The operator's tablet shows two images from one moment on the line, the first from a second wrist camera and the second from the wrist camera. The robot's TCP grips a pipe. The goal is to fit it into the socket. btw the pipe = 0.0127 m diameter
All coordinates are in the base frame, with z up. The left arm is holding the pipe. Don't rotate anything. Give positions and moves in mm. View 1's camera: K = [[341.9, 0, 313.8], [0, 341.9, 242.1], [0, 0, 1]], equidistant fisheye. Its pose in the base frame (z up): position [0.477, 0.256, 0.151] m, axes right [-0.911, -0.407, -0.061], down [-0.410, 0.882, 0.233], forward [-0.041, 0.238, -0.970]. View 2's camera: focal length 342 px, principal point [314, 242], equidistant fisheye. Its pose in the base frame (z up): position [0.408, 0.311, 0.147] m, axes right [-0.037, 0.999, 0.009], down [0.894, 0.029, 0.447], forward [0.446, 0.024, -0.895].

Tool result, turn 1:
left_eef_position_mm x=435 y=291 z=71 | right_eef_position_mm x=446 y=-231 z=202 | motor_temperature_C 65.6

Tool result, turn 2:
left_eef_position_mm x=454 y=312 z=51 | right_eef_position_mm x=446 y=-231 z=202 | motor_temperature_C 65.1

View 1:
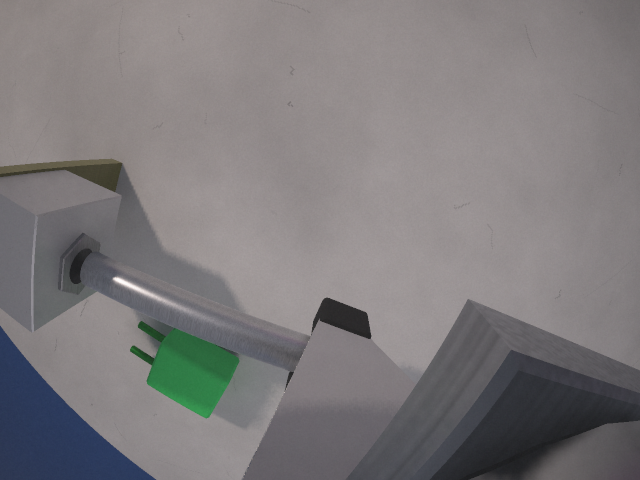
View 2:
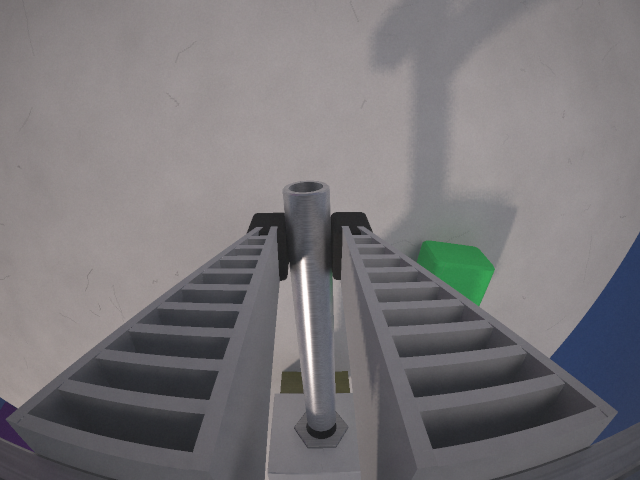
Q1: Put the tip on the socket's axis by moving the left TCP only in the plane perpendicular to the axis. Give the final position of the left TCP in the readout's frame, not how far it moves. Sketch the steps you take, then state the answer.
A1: Now at x=454 y=312 z=51
Move by x=0 y=0 z=2
x: 454 + 0 = 454
y: 312 + 0 = 312
z: 51 + 2 = 53
Final answer: x=454 y=312 z=53
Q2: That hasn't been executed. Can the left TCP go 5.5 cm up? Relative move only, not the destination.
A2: x=0 y=0 z=55
